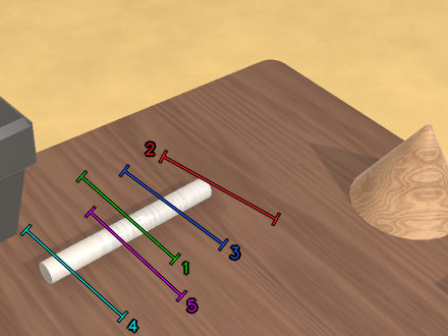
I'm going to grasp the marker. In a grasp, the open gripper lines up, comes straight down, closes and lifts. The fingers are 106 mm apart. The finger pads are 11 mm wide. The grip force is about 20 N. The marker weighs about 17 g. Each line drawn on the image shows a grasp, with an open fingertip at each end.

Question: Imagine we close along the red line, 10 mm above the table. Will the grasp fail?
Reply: Yes
